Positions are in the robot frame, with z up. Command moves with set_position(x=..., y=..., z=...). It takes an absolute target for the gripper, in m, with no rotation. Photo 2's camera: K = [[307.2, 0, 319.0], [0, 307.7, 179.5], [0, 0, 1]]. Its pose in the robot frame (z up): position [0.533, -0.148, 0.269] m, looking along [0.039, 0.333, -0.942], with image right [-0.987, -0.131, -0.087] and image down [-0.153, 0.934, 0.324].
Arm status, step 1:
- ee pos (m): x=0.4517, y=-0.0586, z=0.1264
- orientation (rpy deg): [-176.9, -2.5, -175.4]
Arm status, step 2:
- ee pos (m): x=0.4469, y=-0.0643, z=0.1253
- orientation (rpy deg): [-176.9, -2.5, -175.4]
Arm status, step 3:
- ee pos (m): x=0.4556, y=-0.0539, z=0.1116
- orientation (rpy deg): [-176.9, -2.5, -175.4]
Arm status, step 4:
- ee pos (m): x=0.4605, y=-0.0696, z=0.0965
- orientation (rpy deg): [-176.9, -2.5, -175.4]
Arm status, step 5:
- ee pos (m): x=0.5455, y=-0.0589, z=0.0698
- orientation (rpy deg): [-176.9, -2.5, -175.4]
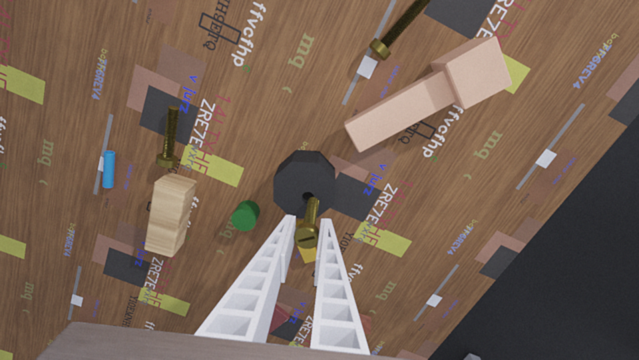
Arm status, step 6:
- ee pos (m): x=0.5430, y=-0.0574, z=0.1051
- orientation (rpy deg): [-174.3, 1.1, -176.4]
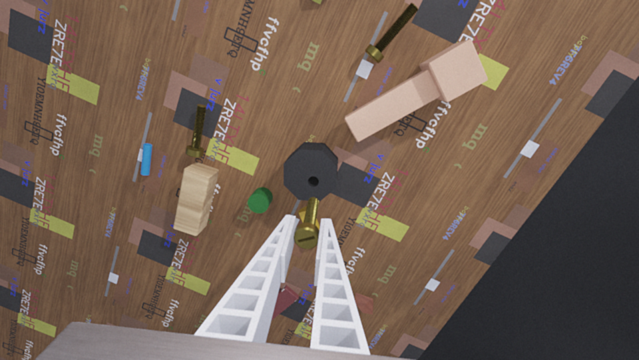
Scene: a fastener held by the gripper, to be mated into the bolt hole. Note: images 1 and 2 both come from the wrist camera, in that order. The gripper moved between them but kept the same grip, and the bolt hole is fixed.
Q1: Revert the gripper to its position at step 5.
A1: set_position(x=0.5455, y=-0.0589, z=0.0698)
